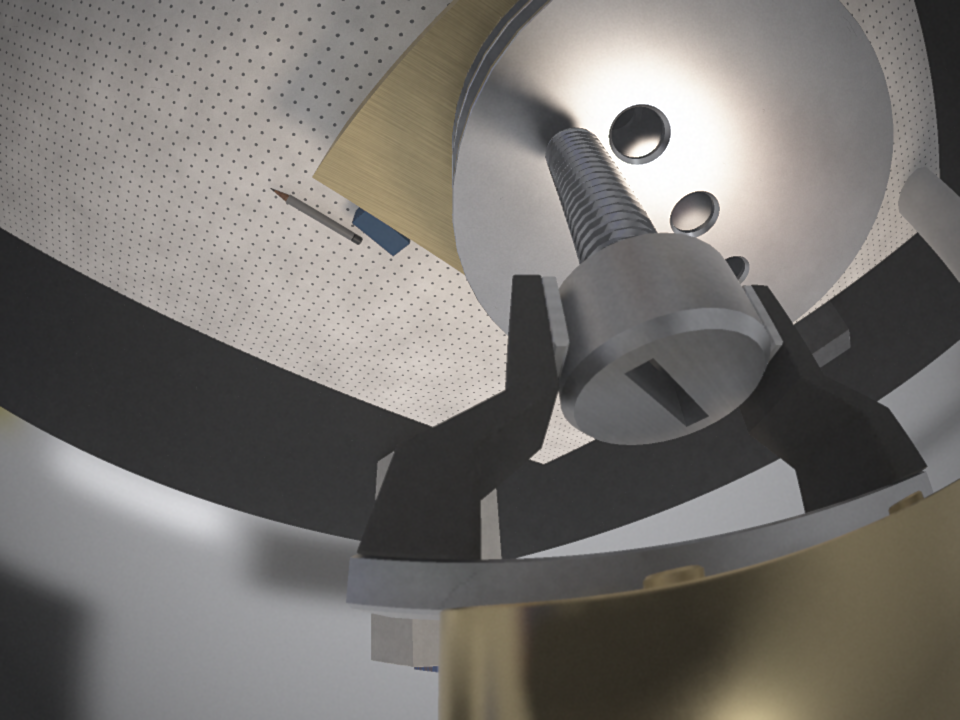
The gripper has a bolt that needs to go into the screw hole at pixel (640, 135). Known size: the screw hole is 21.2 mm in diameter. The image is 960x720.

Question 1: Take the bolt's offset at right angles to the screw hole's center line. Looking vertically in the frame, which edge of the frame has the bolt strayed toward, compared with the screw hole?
The bottom edge
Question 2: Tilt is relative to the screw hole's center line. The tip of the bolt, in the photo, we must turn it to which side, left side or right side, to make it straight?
left
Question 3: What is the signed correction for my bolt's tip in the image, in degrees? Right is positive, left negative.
-2.6°
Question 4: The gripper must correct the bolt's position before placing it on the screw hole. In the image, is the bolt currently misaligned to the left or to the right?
To the left
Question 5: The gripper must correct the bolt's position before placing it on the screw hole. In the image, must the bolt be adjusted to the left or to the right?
To the right
